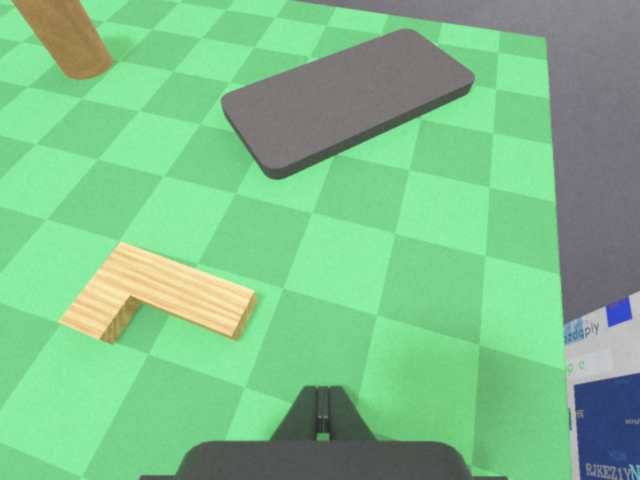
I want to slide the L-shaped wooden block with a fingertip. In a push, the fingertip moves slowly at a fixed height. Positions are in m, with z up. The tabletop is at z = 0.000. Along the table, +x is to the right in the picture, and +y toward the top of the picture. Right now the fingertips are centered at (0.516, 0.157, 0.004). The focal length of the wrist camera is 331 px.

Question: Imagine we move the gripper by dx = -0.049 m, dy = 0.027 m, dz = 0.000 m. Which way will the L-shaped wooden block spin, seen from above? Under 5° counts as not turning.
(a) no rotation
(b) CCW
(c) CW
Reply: a

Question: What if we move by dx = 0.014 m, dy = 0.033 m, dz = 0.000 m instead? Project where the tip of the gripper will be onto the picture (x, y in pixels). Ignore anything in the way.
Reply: (353, 315)

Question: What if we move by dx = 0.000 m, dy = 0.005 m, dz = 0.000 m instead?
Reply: (322, 379)

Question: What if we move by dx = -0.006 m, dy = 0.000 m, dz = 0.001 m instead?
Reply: (308, 392)

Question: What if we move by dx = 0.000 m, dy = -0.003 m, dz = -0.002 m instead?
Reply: (322, 400)
